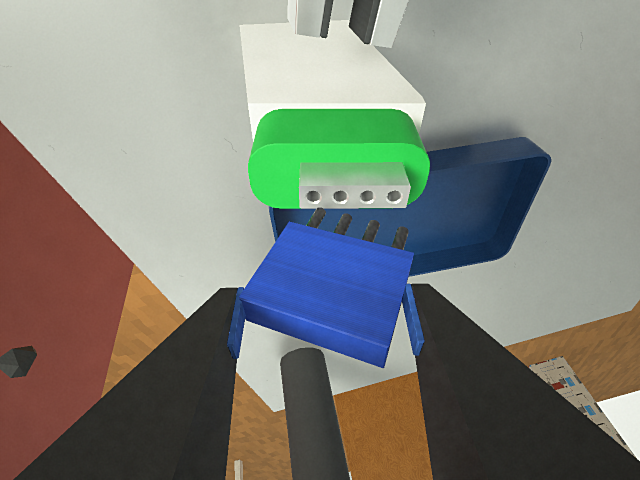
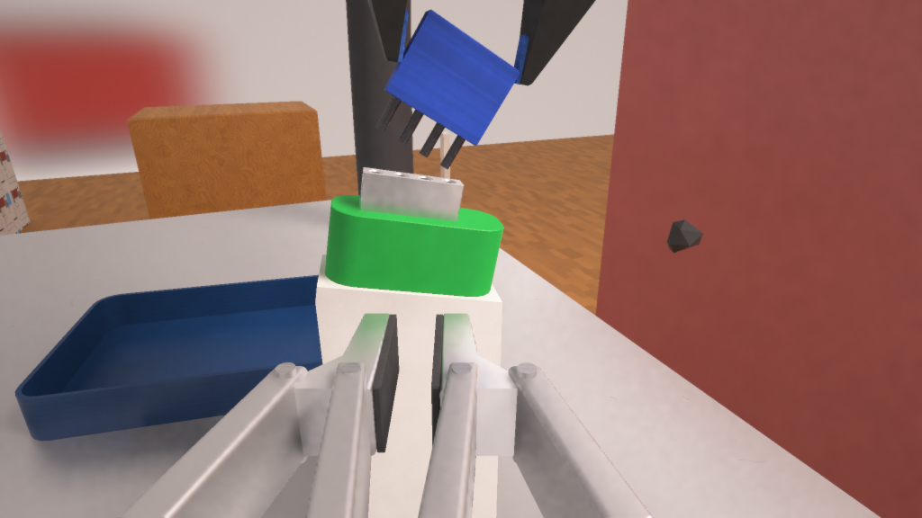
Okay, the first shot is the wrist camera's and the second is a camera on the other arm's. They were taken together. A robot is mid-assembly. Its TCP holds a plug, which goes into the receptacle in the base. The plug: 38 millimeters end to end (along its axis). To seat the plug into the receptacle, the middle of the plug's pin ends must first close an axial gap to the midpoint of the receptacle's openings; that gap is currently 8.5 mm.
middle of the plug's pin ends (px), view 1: [360, 220]
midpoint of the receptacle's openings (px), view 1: [353, 197]
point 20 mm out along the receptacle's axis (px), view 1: [360, 245]
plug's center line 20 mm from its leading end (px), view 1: [337, 272]
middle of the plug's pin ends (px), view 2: [412, 149]
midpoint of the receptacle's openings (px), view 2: [413, 176]
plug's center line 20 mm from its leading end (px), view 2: [444, 93]
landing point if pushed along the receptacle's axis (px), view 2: [409, 174]
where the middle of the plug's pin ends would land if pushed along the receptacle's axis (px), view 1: [357, 201]

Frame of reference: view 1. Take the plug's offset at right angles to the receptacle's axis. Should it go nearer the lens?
Yes

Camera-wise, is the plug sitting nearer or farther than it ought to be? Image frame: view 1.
farther

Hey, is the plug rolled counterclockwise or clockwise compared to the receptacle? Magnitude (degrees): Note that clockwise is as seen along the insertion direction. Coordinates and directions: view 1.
2 deg counterclockwise

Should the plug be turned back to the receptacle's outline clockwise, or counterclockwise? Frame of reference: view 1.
clockwise

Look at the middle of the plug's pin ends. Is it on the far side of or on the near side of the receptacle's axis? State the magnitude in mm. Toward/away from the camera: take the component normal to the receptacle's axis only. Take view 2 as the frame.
1.6 mm to the far side

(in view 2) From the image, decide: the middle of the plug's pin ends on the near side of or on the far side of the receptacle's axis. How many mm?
1.6 mm to the far side
